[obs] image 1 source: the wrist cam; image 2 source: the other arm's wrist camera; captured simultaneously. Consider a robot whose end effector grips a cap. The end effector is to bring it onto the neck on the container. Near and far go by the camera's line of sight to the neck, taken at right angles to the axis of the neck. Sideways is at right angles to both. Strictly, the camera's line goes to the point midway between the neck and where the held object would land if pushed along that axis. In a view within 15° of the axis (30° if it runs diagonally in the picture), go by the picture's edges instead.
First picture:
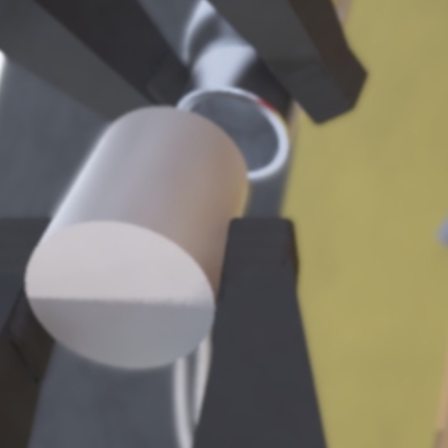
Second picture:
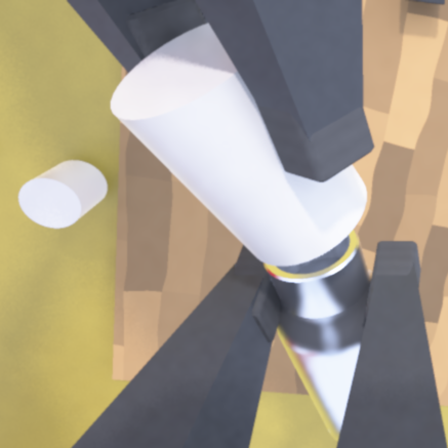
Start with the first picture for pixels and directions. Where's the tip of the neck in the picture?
(231, 136)
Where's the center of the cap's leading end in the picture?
(173, 175)
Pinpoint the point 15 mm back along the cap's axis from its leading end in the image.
(148, 234)
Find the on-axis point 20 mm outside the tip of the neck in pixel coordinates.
(196, 234)
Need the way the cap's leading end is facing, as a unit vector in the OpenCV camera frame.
[0.00, -0.59, 0.81]
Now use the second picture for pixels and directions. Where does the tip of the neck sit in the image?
(311, 246)
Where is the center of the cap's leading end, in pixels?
(308, 216)
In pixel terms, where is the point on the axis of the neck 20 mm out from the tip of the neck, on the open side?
(275, 153)
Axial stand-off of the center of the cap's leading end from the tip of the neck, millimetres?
10.7 mm
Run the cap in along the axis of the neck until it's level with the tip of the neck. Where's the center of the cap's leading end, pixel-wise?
(325, 262)
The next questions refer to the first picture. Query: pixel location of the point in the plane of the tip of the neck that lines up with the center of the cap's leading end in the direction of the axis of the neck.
(193, 126)
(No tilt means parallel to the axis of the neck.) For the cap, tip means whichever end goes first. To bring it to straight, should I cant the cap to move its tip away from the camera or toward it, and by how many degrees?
Tip toward the camera, 15.0°
